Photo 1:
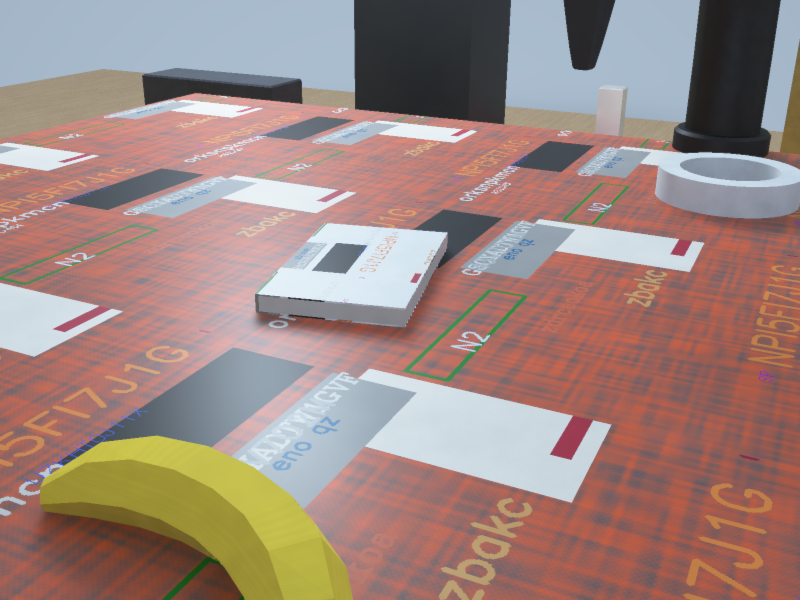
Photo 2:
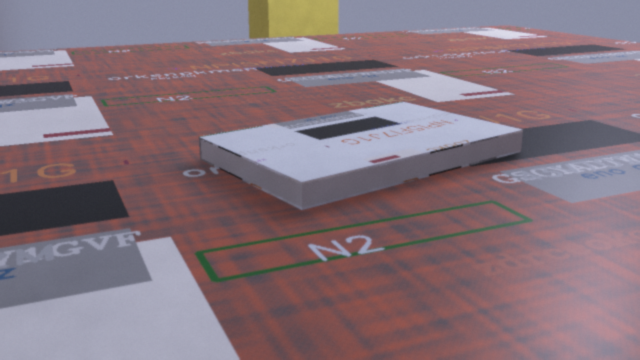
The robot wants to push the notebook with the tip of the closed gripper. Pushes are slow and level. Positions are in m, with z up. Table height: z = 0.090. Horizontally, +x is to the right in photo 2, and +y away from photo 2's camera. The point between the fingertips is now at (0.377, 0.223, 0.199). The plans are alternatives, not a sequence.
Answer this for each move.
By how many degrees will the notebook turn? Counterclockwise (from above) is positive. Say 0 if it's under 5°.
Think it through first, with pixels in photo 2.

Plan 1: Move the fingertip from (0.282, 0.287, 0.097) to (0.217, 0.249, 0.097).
Center of mass: (362, 144)
Path: (525, 115) to (419, 132)
The line of the push goes through the center of mass.
That leaves almost no lever to turn it.
Answer: 0

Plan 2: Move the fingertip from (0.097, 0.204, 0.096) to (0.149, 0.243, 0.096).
Center of mass: (362, 144)
Path: (161, 161) to (281, 138)
Looking along the push, its line passes 0.032 m left of the center of mass.
Pushing on the left turns it clockwise.
Answer: -18

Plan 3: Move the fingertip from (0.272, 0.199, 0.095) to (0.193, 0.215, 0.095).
Center of mass: (362, 144)
Path: (562, 164) to (376, 154)
Looking along the push, its line passes 0.015 m left of the center of mass.
Pushing on the left turns it clockwise.
Answer: -12

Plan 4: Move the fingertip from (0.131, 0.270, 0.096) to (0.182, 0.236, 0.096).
Center of mass: (362, 144)
Path: (252, 125) to (349, 141)
Looking along the push, its line passes 0.001 m left of the center of mass.
That leaves almost no lever to turn it.
Answer: 0

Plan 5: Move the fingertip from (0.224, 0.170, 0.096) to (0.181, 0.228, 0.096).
Center of mass: (362, 144)
Path: (465, 183) to (349, 145)
Looking along the push, its line passes 0.008 m left of the center of mass.
Pushing on the left turns it clockwise.
Answer: -19

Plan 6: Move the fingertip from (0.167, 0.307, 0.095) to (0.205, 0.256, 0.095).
Center of mass: (362, 144)
Path: (319, 111) to (393, 133)
Looking along the push, its line passes 0.029 m left of the center of mass.
Pushing on the left turns it clockwise.
Answer: -22

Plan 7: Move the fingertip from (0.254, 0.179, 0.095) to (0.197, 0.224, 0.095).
Center of mass: (362, 144)
Path: (534, 180) to (383, 150)
The line of the push goes through the center of mass.
That leaves almost no lever to turn it.
Answer: 0

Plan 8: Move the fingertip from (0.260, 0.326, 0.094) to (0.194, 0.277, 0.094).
Center of mass: (362, 144)
Path: (470, 105) to (368, 124)
Looking along the push, its line passes 0.033 m right of the center of mass.
Pushing on the right turns it counterclockwise.
Answer: 14
